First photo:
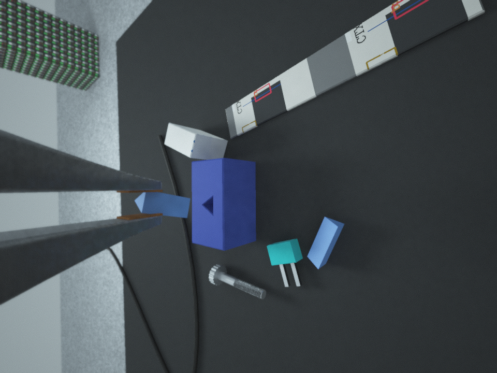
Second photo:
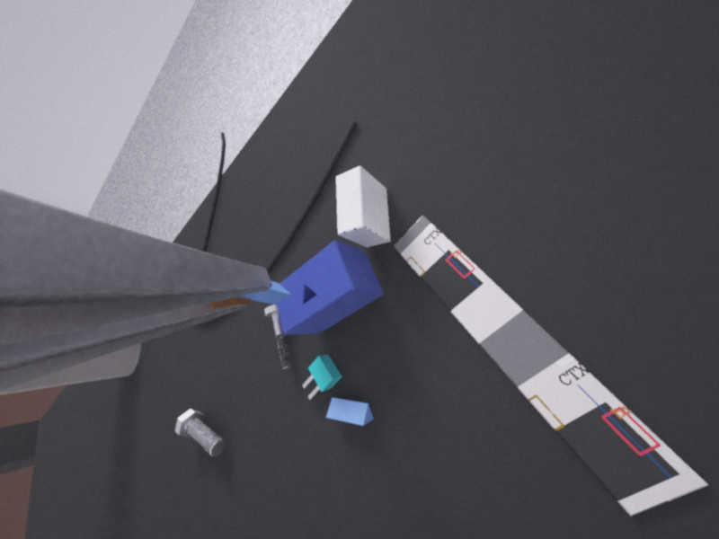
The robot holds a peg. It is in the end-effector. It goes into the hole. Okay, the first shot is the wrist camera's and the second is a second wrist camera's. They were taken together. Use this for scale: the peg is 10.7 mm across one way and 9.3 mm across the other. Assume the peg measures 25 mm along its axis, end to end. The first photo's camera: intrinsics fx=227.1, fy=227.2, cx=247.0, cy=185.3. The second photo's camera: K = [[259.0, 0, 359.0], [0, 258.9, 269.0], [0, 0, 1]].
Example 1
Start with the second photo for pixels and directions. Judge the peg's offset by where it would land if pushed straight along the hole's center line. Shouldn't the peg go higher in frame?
Yes
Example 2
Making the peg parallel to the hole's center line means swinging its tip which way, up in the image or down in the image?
up
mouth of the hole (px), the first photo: [209, 205]
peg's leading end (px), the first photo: [185, 207]
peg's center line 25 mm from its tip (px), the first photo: [141, 201]
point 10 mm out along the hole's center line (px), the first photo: [196, 206]
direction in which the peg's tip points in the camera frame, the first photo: [0.62, 0.20, 0.76]
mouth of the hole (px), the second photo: [307, 294]
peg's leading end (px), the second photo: [281, 294]
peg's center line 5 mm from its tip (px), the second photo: [274, 292]
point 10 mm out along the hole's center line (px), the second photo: [294, 293]
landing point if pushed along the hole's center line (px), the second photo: [308, 296]
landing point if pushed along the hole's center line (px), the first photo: [210, 205]
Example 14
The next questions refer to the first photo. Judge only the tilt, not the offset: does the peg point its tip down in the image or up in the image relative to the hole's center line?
down
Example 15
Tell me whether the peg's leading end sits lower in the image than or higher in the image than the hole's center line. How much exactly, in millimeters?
0 mm
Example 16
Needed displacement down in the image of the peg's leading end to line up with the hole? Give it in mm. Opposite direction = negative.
0
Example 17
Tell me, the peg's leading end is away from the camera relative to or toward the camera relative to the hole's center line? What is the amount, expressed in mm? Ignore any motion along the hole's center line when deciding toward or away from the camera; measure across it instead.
toward, 1 mm
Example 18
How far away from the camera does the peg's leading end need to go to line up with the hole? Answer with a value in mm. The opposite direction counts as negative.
1
